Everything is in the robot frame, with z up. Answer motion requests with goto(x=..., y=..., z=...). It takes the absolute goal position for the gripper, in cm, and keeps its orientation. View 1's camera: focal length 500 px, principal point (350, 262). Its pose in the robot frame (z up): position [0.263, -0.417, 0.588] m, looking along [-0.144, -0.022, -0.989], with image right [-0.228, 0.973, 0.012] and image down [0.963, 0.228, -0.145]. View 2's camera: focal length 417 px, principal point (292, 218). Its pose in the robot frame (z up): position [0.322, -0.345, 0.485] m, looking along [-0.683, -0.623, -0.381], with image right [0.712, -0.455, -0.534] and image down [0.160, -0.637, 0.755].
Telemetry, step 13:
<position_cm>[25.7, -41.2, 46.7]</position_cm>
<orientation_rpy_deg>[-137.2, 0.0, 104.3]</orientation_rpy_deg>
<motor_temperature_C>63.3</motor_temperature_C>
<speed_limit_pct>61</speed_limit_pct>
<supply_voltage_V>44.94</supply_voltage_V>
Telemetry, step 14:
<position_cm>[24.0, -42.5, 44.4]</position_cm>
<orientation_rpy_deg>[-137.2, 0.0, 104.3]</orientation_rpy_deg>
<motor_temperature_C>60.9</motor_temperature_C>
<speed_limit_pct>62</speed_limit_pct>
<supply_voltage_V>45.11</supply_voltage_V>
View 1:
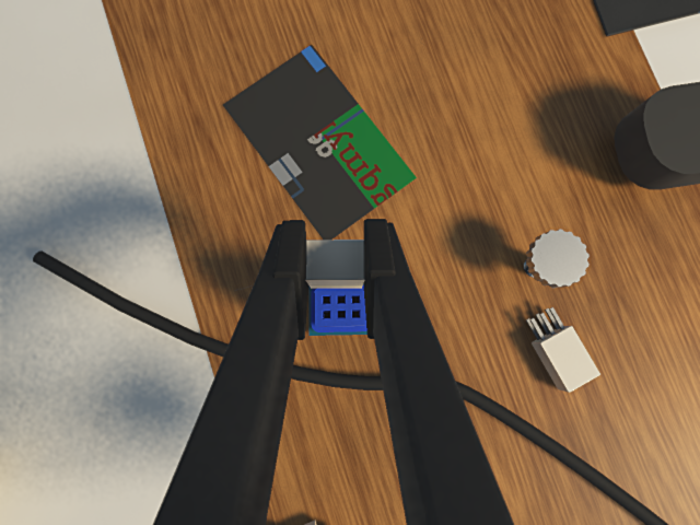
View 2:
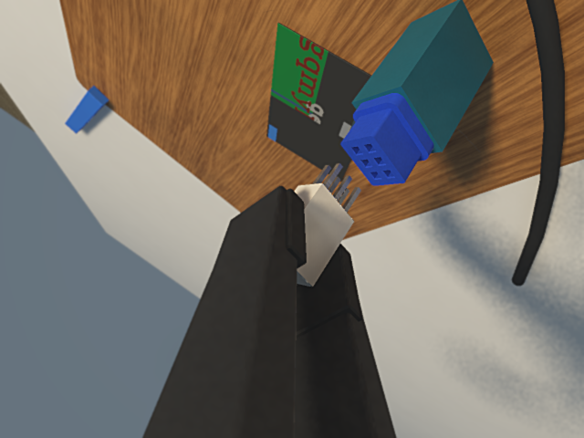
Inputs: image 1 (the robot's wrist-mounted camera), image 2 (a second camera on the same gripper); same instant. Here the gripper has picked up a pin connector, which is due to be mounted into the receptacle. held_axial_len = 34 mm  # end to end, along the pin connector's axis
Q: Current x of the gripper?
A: 24.0 cm
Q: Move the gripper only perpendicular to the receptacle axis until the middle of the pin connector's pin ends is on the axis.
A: goto(x=25.0, y=-42.1, z=44.4)
